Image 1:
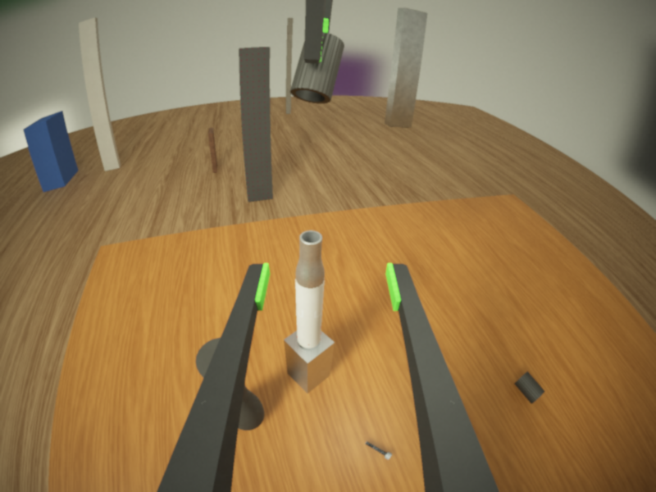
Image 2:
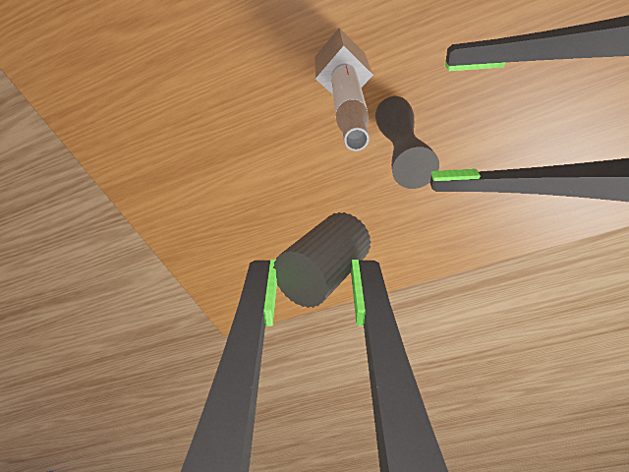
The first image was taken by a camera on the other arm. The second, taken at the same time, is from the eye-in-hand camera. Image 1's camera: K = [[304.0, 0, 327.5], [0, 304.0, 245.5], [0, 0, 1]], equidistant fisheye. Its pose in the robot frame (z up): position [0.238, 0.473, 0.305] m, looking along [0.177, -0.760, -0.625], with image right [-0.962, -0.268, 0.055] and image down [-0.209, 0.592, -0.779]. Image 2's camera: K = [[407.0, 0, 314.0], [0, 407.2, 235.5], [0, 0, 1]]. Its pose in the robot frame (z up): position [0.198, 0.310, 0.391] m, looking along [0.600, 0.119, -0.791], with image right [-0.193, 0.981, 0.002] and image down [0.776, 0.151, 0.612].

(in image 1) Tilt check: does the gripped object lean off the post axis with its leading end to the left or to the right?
left

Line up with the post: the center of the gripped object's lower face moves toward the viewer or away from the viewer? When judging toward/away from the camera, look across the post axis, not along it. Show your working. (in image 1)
Image 1: leading end at (310, 96), post at (311, 236)
Image 2: leading end at (345, 237), post at (356, 139)
Let g be the gap along the axis, d the offset away from image 1's camera, and s the offset to the right in image 1
s ≈ -2.4 mm
In image 1 it looks 64.4 mm out along the axis: 0.8 g + 0.6 d + 0.01 s = 64.4
In image 2 it looks -10.2 mm across the axis (right is positive): -0.99 d + 0.13 s = -10.2
Solving: g = 73.0 mm, d = 10.0 mm
Answer: toward

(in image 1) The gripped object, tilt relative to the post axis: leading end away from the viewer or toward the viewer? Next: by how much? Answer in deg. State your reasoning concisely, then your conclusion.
If it were straight, the gripped object would be seen about 79° from end-on
It's seen about 109° from end-on
Its tail end leans 109 - 79 = 30° away from the viewer, so its leading end points toward the viewer
Answer: toward, 30°
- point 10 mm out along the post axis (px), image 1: (311, 221)
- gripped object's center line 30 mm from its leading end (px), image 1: (324, 42)
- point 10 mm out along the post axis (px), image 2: (358, 148)
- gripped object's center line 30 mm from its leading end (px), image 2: (299, 279)
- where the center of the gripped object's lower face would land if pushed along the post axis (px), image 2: (336, 146)
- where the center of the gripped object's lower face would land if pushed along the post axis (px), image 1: (306, 226)

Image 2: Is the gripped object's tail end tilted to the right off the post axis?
no

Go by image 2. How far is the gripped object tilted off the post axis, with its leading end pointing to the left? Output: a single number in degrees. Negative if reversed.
-29
